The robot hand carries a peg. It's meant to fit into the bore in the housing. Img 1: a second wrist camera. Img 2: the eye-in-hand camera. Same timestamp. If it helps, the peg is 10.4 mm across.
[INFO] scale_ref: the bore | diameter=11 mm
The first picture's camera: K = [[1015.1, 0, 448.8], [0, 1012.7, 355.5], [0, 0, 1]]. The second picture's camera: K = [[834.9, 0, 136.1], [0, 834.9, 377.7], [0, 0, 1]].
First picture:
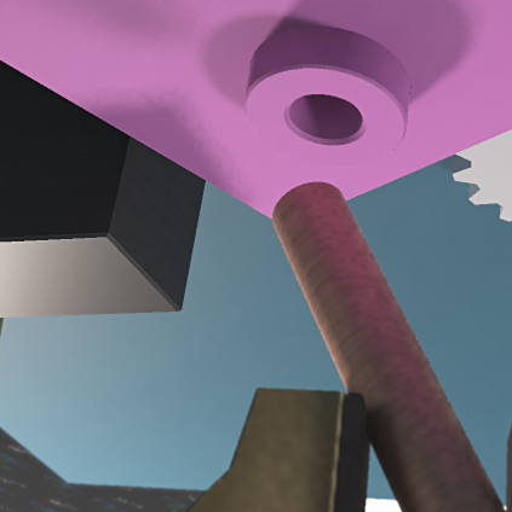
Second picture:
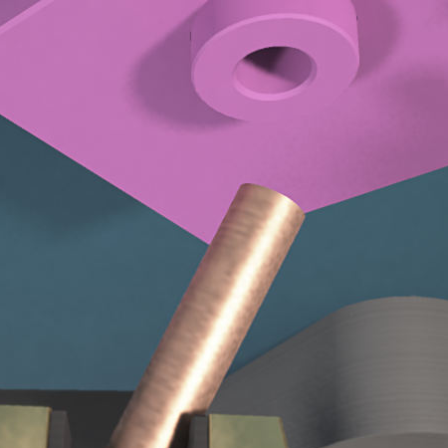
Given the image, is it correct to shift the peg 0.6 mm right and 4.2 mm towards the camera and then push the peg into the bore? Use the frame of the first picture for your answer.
No. That move goes the wrong way. Swing the peg's tail end 23° left and 19° away from the camera, pivoting on its tip. Shift the peg 0.6 mm right and 4.2 mm away from the camera. Then guide it straight in.
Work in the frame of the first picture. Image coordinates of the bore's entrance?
(325, 120)
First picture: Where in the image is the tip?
(308, 211)
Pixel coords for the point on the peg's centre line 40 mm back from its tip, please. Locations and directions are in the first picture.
(417, 437)
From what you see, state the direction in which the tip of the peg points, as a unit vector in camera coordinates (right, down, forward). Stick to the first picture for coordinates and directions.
[-0.39, -0.73, 0.56]
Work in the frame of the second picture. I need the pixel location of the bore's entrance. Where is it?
(273, 74)
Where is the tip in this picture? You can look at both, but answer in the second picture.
(272, 202)
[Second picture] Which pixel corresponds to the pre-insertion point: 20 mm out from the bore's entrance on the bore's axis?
(278, 196)
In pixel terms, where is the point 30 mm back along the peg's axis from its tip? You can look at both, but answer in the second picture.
(177, 387)
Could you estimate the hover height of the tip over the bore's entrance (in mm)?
18.5 mm
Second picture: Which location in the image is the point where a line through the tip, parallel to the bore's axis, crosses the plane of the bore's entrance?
(268, 92)
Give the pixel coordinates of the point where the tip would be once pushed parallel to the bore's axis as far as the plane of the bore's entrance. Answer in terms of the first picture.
(323, 102)
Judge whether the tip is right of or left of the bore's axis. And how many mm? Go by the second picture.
Left, 0.9 mm
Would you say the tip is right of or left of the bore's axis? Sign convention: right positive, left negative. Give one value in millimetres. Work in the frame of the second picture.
-0.9
